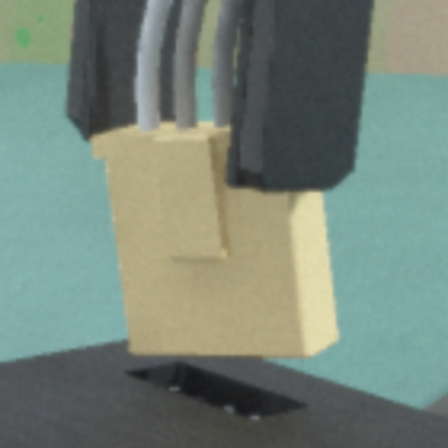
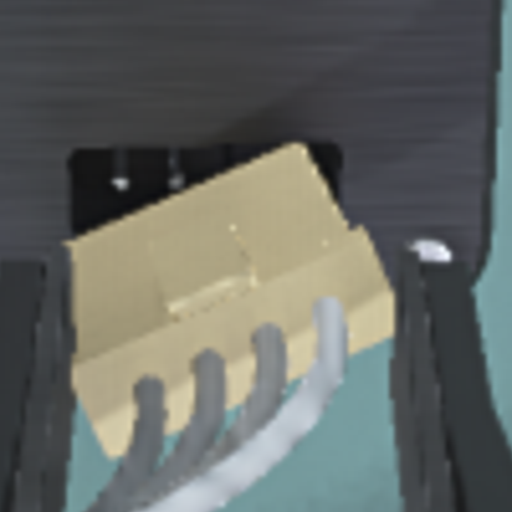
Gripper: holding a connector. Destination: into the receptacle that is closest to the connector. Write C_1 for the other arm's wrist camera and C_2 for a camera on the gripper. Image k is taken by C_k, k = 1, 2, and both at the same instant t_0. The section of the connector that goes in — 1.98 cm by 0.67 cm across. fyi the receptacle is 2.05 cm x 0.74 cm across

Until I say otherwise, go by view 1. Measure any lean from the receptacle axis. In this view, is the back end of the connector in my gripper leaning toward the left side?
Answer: Yes

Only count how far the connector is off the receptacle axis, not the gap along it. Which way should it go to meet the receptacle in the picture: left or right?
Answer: Left

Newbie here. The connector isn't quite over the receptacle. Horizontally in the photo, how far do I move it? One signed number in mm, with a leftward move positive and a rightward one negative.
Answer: +2 mm

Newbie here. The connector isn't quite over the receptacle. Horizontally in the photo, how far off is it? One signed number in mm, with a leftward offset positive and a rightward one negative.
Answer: -2 mm
